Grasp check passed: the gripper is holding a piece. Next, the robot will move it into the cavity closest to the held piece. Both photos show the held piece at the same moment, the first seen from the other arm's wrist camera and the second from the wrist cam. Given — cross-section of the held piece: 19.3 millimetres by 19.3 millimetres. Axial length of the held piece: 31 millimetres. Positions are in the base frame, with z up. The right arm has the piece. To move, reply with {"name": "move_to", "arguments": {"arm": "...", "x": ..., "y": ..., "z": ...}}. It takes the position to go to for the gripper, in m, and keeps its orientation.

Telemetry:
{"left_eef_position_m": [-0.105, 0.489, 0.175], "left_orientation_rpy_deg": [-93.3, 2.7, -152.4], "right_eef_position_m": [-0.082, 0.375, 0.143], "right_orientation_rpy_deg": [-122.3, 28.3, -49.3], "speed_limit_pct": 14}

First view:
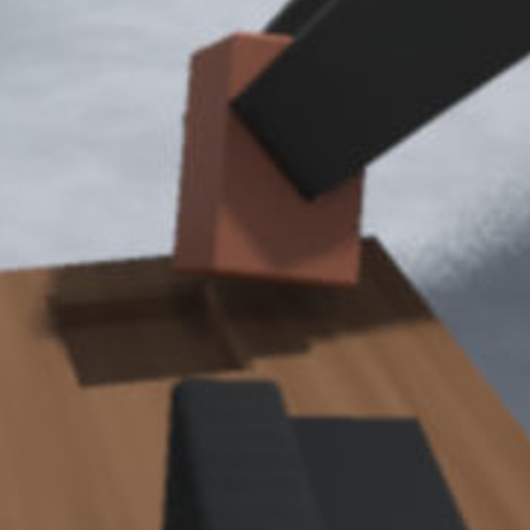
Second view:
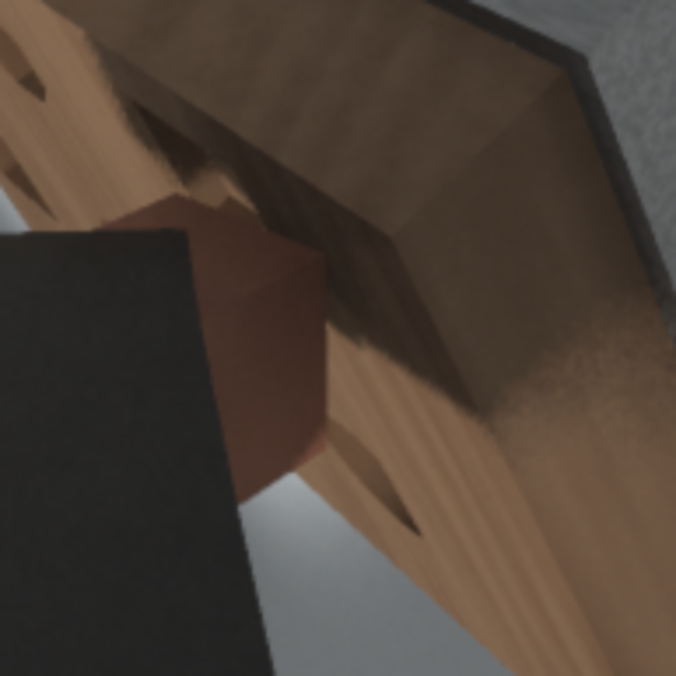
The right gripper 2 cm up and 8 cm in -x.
{"name": "move_to", "arguments": {"arm": "right", "x": -0.162, "y": 0.375, "z": 0.163}}
